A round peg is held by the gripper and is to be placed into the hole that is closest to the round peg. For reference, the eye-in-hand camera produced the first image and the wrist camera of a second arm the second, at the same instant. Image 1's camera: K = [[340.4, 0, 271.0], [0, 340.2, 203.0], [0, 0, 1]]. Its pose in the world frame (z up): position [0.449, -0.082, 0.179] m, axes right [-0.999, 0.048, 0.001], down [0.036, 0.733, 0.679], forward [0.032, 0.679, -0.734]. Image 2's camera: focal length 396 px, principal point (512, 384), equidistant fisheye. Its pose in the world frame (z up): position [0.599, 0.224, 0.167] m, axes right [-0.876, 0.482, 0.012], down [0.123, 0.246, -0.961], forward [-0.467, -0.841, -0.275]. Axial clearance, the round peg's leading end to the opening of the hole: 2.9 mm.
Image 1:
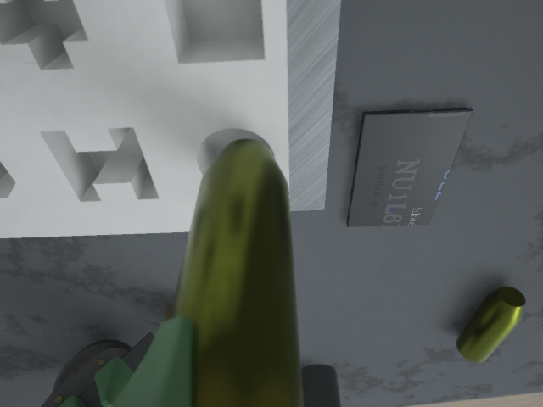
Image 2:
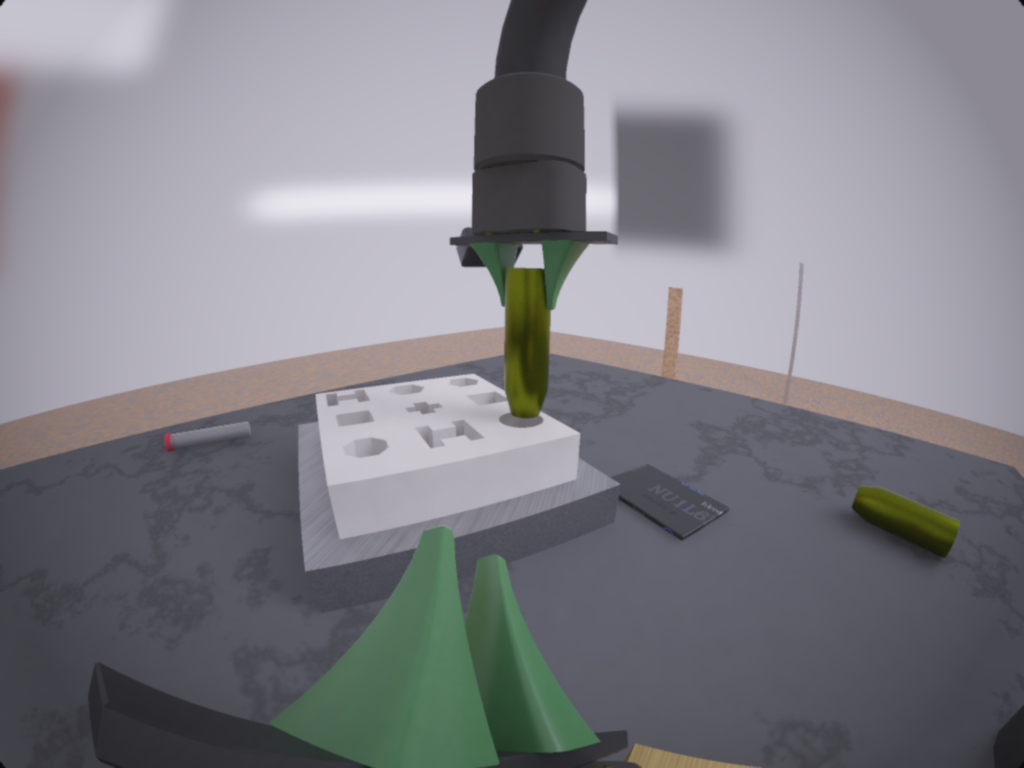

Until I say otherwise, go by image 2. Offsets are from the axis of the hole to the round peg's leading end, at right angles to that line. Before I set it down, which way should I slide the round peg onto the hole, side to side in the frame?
Left

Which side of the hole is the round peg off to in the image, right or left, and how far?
Right, 2.8 mm

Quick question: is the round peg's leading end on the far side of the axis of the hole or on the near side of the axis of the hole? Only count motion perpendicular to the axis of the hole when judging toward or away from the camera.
far side

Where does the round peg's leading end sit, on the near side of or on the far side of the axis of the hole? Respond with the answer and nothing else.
far side

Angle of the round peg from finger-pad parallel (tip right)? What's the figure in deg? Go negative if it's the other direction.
0

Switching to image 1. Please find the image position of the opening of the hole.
(236, 162)

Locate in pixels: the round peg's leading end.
(247, 161)

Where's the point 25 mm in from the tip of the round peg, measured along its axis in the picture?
(243, 204)

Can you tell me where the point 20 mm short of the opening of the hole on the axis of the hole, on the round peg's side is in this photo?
(232, 195)

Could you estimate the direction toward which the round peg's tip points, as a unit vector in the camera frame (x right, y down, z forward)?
[-0.01, -0.68, 0.73]

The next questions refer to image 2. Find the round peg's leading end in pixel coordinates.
(525, 413)

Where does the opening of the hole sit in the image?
(521, 419)

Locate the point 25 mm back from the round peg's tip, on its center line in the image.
(526, 379)

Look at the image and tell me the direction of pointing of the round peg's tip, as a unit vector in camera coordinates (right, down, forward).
[-0.02, 0.96, 0.27]

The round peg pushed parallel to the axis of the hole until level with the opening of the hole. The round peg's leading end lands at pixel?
(525, 417)

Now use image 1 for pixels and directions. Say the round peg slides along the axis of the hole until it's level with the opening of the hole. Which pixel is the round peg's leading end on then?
(247, 156)
